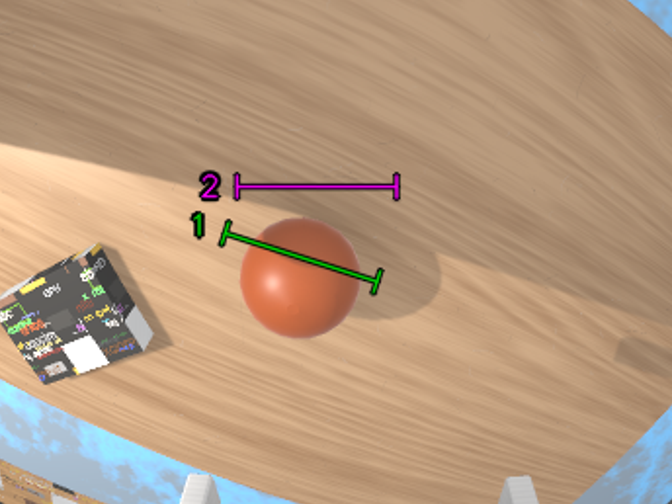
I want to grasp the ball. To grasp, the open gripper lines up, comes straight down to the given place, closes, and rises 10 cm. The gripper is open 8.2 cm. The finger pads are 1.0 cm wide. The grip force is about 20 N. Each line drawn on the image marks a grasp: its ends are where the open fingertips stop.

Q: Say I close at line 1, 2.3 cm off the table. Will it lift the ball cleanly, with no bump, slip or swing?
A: Yes
